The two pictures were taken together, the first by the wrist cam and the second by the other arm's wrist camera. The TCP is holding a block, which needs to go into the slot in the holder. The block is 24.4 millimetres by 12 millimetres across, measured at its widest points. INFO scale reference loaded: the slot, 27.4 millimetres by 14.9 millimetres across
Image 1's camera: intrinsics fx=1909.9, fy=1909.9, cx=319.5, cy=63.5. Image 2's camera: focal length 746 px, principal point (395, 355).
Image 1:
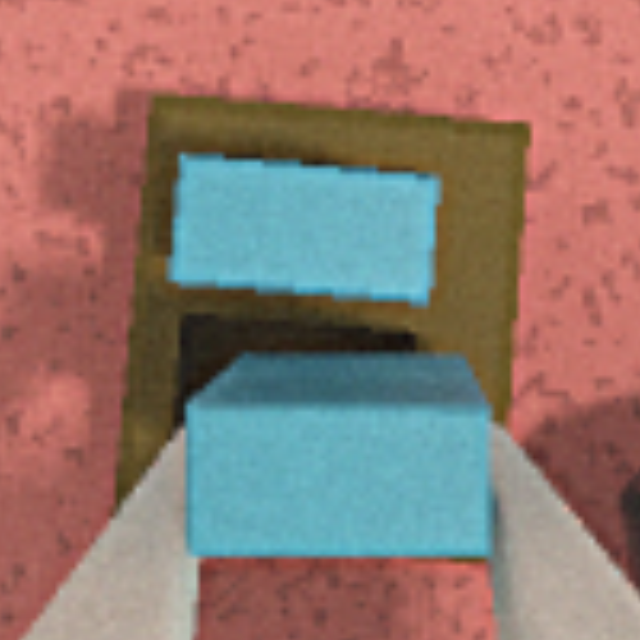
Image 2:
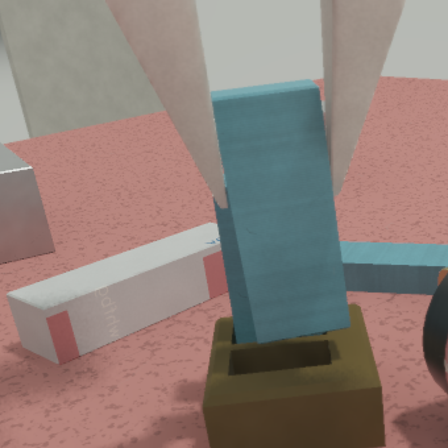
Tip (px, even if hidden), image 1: (354, 407)
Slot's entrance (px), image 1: (293, 386)
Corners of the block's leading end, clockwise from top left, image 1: (250, 358), (457, 359), (458, 456), (250, 455)
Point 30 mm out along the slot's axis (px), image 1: (289, 413)
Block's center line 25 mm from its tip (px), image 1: (348, 432)
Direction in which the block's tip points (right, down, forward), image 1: [0.04, 0.08, 1.00]
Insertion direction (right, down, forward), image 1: [0.00, 0.08, 1.00]
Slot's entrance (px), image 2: (280, 357)
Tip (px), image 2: (302, 327)
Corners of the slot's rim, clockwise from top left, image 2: (230, 350), (328, 339), (332, 364), (227, 376)
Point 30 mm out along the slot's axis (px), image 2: (265, 253)
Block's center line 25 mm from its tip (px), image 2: (287, 238)
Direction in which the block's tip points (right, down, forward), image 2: [0.09, 0.88, 0.47]
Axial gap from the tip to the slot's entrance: 8.6 mm
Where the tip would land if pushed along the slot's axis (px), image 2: (305, 356)
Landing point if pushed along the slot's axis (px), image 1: (352, 400)
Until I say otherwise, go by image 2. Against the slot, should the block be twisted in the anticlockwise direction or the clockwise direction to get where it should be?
clockwise
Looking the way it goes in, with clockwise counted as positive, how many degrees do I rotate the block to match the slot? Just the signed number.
+5
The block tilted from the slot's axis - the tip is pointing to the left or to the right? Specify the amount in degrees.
Right, 2 degrees
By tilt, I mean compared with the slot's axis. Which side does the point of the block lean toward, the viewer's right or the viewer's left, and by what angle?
The viewer's right, 2°
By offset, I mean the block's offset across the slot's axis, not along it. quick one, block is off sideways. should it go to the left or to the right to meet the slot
to the left
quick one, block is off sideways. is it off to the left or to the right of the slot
to the right
